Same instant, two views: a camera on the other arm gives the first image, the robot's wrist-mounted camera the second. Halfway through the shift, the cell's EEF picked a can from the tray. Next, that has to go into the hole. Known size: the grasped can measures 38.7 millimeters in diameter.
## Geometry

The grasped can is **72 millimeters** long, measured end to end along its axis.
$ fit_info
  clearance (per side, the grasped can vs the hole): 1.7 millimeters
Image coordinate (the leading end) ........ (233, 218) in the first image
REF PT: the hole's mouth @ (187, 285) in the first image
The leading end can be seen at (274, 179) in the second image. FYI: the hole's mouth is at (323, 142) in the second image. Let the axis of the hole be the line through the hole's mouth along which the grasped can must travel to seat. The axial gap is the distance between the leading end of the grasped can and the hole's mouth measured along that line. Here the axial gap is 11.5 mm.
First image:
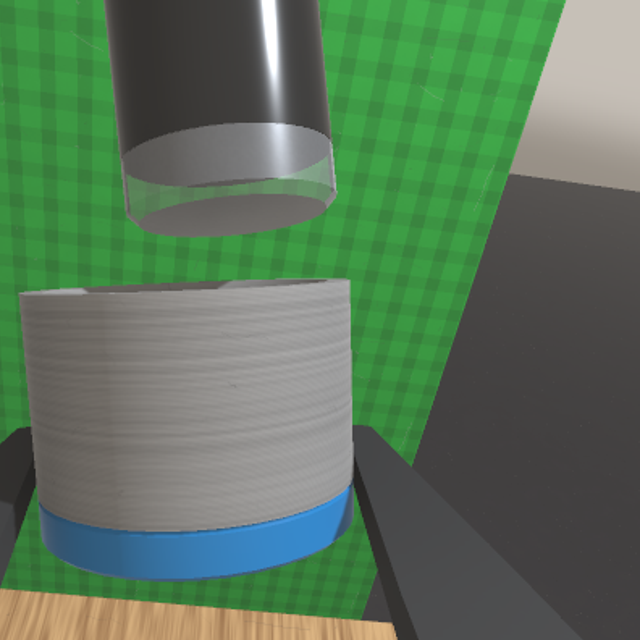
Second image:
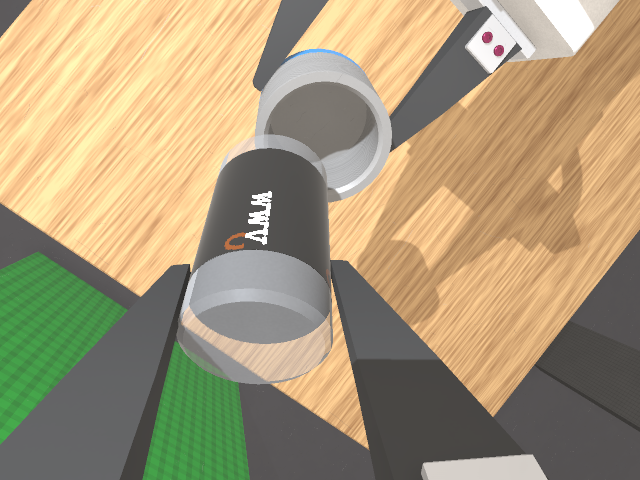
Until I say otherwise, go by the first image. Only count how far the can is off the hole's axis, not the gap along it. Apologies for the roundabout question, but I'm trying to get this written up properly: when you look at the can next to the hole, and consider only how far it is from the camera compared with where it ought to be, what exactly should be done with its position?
Move it closer to the camera
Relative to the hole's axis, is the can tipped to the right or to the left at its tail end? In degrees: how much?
3.0° left
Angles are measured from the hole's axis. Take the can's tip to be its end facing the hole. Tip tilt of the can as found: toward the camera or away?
As found, the tip is tilted 8.3° toward the camera.
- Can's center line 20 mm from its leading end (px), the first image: (222, 109)
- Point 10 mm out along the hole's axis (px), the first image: (184, 221)
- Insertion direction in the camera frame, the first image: [0.04, 0.98, 0.17]
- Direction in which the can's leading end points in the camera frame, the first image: [0.10, 0.99, 0.03]
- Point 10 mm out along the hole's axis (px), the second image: (325, 153)
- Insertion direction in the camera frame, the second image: [-0.07, -0.56, 0.83]
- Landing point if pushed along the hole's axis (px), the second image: (274, 166)
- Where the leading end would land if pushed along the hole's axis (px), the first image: (235, 280)
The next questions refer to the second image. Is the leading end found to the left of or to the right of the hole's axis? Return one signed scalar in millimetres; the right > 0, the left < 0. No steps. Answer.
-19
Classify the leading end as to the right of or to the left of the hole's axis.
Left
